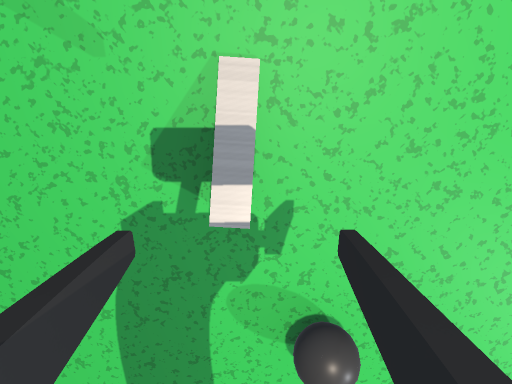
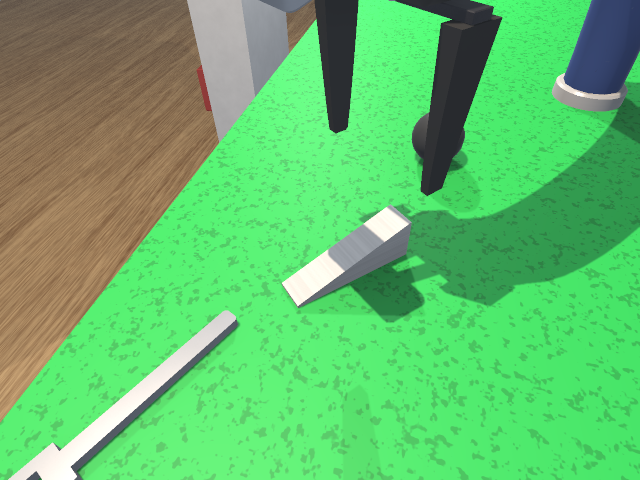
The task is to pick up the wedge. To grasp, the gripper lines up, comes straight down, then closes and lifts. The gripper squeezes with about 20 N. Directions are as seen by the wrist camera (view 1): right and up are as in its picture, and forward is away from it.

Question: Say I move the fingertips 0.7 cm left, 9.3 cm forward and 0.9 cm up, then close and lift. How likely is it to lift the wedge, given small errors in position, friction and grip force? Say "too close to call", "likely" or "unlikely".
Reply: likely
